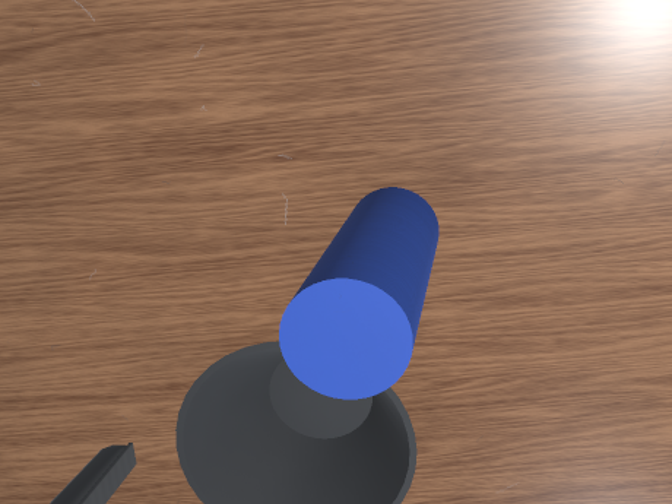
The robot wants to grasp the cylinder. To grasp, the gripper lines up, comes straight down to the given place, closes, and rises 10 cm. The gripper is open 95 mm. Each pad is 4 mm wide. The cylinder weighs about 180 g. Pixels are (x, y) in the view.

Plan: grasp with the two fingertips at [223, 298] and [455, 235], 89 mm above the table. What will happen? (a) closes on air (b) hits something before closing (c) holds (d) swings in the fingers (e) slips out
e
